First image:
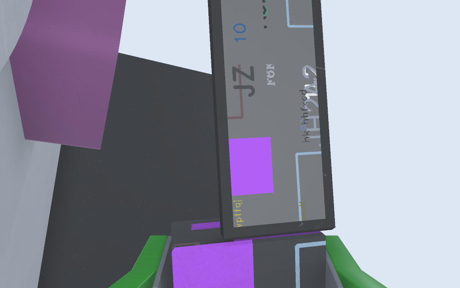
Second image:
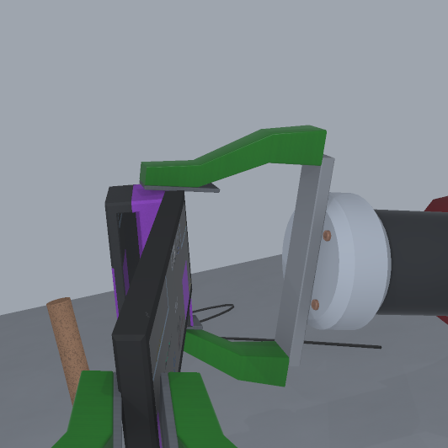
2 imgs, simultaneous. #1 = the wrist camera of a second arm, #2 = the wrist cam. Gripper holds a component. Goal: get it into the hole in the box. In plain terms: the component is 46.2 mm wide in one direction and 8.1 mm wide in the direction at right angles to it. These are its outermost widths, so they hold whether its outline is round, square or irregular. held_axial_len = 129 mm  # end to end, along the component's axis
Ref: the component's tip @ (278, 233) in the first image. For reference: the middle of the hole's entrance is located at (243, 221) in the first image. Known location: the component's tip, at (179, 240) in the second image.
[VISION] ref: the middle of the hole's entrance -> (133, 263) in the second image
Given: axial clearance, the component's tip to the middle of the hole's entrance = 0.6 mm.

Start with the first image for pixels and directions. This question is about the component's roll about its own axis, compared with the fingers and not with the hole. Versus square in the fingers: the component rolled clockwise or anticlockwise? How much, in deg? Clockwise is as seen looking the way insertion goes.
anticlockwise, 6°

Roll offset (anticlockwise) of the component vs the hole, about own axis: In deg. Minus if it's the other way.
0

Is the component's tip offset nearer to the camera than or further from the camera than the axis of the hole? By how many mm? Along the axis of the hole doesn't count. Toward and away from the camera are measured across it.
nearer, 18 mm

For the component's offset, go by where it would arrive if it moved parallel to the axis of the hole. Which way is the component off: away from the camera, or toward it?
toward

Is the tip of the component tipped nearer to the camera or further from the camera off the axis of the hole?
nearer

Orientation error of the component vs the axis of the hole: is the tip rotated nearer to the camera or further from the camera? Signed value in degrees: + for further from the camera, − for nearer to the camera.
-7

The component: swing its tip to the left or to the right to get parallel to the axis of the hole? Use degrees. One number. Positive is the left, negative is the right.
2

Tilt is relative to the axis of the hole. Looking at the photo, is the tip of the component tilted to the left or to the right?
To the right.

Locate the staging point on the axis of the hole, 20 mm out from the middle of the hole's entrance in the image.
(242, 178)

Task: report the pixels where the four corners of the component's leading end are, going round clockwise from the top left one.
(223, 237), (325, 226), (331, 229), (226, 240)

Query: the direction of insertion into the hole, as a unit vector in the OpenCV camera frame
[0.04, 1.00, 0.09]

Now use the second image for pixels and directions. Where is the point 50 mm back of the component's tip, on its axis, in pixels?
(168, 287)

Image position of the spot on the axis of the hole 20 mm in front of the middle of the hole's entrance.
(131, 281)

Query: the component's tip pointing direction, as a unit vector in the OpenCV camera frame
[0.23, -0.28, 0.93]

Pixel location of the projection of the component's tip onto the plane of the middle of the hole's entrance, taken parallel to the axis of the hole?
(179, 239)

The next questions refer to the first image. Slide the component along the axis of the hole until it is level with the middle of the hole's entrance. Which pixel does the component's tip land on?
(278, 234)

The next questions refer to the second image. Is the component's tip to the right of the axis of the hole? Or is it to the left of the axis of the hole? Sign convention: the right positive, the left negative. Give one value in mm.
20

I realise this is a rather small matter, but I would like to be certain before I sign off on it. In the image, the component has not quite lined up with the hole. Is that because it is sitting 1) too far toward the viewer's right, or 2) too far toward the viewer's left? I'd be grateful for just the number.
1

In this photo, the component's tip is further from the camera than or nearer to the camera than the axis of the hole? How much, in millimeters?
nearer, 11 mm

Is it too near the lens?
Yes
